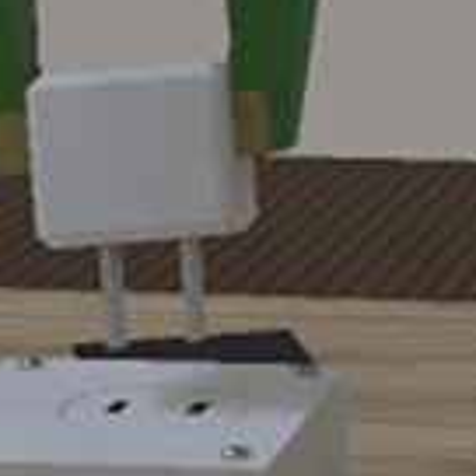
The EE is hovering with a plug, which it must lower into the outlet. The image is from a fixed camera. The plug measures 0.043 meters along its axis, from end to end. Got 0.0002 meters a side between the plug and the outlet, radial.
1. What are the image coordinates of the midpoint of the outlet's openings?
(158,407)
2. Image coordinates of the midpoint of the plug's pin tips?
(157,344)
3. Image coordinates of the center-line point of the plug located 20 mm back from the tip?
(147,216)
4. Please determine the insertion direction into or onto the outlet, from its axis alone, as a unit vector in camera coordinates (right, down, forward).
[-0.01, 0.99, 0.13]
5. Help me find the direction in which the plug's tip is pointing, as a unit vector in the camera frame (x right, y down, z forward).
[0.09, 1.00, -0.05]
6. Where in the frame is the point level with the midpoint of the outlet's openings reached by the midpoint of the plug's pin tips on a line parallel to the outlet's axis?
(158,407)
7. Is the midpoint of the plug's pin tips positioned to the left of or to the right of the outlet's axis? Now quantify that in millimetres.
0.0 mm
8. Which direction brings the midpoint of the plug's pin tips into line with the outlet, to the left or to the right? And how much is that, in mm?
0.0 mm
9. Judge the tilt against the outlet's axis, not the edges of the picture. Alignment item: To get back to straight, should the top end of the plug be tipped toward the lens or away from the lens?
The top end should be tipped 11° toward the lens.
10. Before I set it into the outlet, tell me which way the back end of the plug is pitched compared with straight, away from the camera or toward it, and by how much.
Away from the camera by 11°
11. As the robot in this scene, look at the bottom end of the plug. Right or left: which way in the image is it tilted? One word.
right
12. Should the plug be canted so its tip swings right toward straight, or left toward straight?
Left
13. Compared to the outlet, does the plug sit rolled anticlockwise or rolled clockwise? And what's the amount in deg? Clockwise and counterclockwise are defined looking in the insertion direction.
0°
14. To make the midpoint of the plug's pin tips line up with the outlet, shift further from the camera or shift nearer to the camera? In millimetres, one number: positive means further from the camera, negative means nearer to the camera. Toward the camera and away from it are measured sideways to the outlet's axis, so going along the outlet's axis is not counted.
0.1
